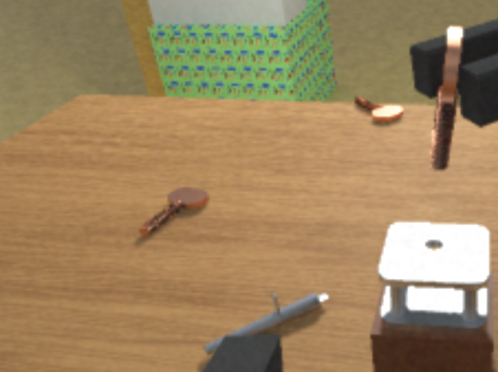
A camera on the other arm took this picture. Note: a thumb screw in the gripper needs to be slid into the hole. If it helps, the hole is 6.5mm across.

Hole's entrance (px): (434, 244)
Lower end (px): (438, 165)
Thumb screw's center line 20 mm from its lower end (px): (445, 111)
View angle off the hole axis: 55 degrees
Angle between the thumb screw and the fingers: 86 degrees
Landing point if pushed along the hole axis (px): (438, 243)
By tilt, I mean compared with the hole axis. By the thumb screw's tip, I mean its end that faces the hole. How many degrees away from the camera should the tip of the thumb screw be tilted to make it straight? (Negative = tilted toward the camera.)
-12°
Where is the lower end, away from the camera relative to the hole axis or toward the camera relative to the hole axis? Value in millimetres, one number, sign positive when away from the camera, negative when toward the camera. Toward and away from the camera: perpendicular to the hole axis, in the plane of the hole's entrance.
0.7
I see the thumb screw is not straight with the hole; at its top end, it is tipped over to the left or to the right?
It is tipped to the right.
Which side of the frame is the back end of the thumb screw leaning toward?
Right
